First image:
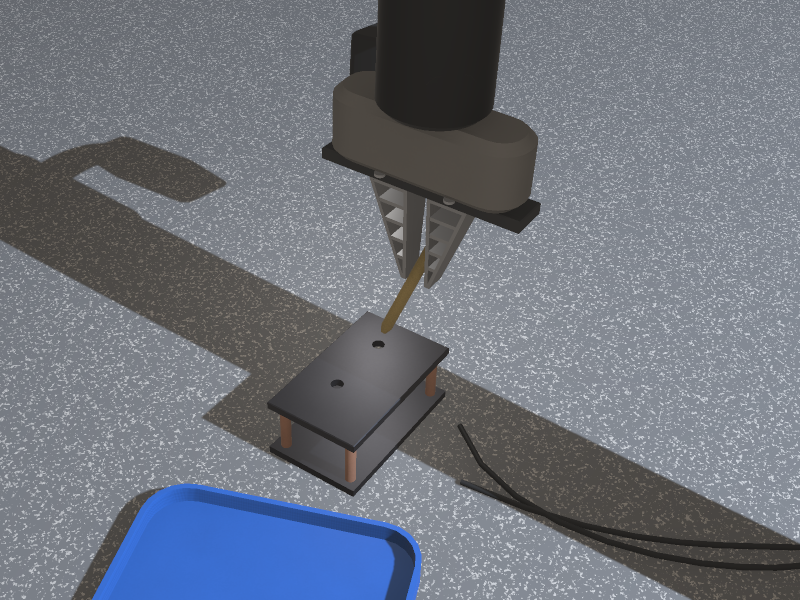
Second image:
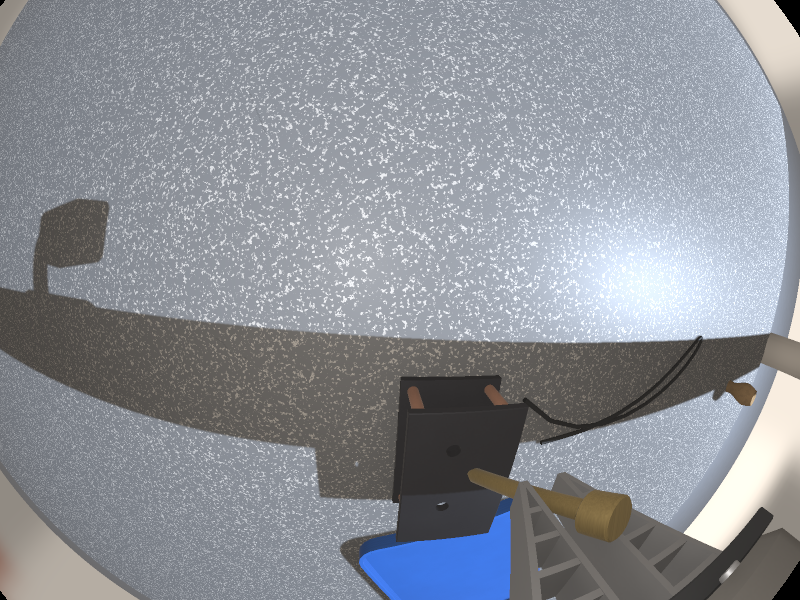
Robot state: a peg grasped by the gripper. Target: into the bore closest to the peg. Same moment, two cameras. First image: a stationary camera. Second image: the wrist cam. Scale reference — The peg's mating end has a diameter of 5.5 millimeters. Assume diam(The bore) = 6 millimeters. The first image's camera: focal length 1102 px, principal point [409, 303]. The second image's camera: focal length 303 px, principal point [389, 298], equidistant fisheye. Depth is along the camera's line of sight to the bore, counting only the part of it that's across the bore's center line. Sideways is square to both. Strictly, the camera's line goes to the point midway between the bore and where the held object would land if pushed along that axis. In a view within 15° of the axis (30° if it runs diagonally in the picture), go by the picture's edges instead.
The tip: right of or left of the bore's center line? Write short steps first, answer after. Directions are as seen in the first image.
Tip at [383, 332], bore at [378, 344]
Gap along the axis ≈ 11.4 mm
Pushed straight in, it lands at [382, 350]
Its miss has a component of 4.5 px right
Scale that way ≈ 2.12 px/mm
Offset = 4.5 / 2.12 = 2.1 mm
=> right
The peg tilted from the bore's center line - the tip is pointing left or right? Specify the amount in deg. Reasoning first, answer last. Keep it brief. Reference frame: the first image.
Tip at [383, 332]
30 mm back along its center line: [413, 278]
If it were straight, that would be at [385, 281]
The difference has a component of 28.6 px right
At about 2.23 px/mm, that's 28.6 / 2.23 = 12.8 mm
Its rear end leans asin(12.8 / 30) = 25° that way, so its tip points left
=> left, 25°
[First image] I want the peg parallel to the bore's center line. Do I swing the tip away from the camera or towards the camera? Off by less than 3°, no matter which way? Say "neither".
away
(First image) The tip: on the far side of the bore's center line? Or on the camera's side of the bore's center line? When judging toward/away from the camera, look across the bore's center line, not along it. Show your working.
The first image: tip at [383, 332], bore at [378, 344]
The second image: tip at [470, 473], bore at [453, 451]
Let g be the gap along the axis, d the offset away from the first image's camera, and s the offset to the right in the first image
s ≈ 2.1 mm
In the first image it looks 5.8 mm out along the axis: 0.75 g + 0.66 d = 5.8
In the second image it looks 10.4 mm out along the axis: 0.66 g - 0.74 d - 0.11 s = 10.4
Solving: g = 11.4 mm, d = -4.2 mm
=> camera's side
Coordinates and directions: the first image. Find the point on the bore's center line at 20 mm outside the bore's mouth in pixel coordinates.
[379, 312]
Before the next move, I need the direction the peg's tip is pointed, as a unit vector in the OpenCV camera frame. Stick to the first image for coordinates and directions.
[-0.46, 0.82, 0.35]
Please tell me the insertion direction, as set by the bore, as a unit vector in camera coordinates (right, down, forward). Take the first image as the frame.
[-0.04, 0.77, 0.63]
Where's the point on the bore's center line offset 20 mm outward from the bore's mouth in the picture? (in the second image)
[467, 485]
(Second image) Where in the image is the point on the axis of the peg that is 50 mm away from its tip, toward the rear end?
[580, 509]
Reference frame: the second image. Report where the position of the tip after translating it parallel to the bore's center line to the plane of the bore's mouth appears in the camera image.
[462, 454]
